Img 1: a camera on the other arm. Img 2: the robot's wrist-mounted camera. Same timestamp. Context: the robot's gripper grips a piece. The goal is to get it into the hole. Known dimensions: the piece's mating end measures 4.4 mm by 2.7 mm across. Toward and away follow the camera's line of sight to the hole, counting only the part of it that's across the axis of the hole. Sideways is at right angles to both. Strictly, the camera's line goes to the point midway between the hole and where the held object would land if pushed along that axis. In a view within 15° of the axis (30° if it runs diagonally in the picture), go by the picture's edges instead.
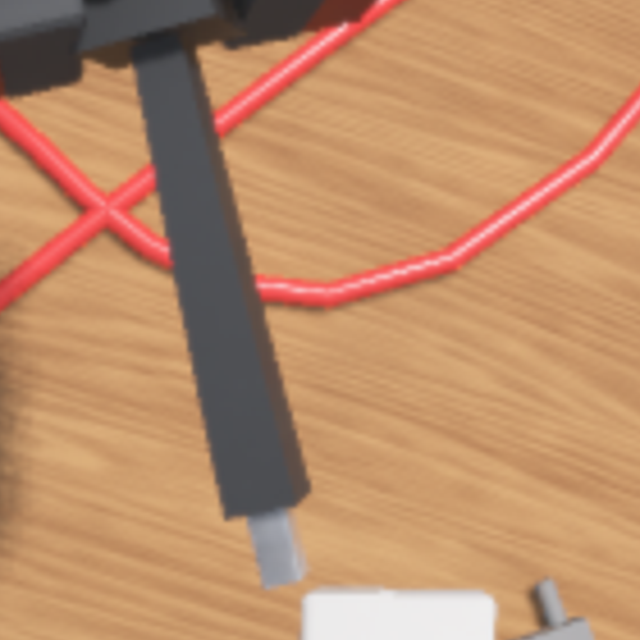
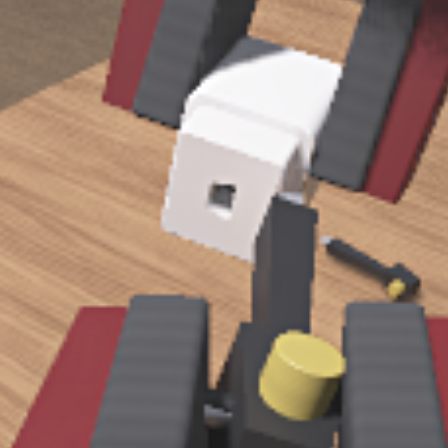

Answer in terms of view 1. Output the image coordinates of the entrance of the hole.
(399, 591)
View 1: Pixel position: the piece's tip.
(287, 579)
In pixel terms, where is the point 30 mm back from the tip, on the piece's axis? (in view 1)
(186, 149)
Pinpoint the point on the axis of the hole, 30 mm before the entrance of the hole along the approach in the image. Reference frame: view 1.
(405, 170)
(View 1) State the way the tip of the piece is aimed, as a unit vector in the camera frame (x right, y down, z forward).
[0.22, 0.96, 0.15]
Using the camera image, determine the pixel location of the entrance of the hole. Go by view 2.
(220, 199)
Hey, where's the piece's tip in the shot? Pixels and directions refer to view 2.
(286, 207)
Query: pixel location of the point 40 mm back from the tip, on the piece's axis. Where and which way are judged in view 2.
(277, 403)
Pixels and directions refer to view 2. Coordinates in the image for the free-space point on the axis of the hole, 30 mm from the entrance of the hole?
(114, 352)
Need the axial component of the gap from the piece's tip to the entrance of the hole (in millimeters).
1 mm
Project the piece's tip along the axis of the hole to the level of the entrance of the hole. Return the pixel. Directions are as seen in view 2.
(288, 204)
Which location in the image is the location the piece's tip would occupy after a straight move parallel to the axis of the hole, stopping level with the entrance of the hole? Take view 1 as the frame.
(287, 591)
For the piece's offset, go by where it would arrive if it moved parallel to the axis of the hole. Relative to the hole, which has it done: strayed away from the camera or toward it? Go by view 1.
toward
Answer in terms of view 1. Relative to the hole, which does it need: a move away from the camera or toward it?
away
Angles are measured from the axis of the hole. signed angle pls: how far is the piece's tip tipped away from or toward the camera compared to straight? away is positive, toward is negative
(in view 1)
+9.8°
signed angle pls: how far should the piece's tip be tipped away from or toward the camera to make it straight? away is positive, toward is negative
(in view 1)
-9.8°
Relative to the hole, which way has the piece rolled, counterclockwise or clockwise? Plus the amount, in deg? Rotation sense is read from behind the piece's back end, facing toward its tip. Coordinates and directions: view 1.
Can't tell exactly from this view: probably between 31.0° clockwise and 3.0° clockwise. A closer look or another angle would help.
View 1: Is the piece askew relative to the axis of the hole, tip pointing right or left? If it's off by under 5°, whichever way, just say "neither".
Right
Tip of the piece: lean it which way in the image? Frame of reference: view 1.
Left
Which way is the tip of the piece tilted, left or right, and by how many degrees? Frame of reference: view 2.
Left, 10.1 degrees
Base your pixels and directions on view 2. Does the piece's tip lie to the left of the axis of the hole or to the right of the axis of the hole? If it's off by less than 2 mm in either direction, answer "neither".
Right
